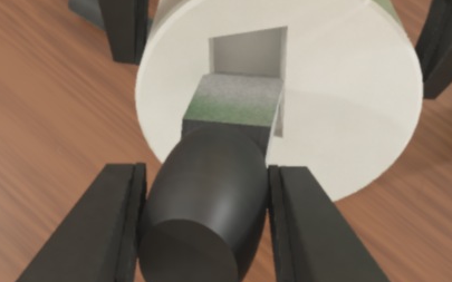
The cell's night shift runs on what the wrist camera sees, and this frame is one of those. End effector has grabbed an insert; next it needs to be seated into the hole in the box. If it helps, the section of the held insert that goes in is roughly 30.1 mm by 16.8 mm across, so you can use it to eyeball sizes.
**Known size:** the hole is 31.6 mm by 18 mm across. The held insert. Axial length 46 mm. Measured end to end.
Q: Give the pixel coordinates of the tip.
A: (242, 108)
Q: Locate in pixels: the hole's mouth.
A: (247, 84)
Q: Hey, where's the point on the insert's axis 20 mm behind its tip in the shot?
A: (221, 166)
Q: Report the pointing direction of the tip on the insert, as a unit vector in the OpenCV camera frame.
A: [0.24, -0.52, 0.82]
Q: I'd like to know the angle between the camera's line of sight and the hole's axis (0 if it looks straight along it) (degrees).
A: 32 degrees
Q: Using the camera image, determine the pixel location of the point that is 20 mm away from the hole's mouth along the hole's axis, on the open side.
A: (247, 135)
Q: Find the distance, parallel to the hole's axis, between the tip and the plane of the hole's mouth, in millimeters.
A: 8.5 mm
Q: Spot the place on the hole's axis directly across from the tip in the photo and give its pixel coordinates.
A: (247, 104)
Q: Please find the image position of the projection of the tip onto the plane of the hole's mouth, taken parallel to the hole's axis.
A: (242, 88)
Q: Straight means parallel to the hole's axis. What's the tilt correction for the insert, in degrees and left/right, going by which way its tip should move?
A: 11° left
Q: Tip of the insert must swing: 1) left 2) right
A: 1
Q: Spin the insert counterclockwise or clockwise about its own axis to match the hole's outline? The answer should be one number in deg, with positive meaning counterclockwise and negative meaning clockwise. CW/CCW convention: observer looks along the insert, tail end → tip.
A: 7
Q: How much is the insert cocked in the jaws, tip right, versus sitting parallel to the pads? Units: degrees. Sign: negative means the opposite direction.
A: 14
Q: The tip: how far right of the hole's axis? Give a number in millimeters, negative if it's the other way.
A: -1.2
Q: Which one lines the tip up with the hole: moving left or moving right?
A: Right
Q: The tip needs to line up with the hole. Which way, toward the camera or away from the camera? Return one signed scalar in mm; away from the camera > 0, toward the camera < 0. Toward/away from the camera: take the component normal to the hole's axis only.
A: -1.1
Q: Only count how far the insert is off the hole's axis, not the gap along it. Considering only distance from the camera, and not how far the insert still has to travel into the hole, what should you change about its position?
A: Move it closer to the camera
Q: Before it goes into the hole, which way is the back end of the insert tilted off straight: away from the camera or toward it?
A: The back end is tilted 2° away from the camera.
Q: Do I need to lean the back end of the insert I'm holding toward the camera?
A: Yes.
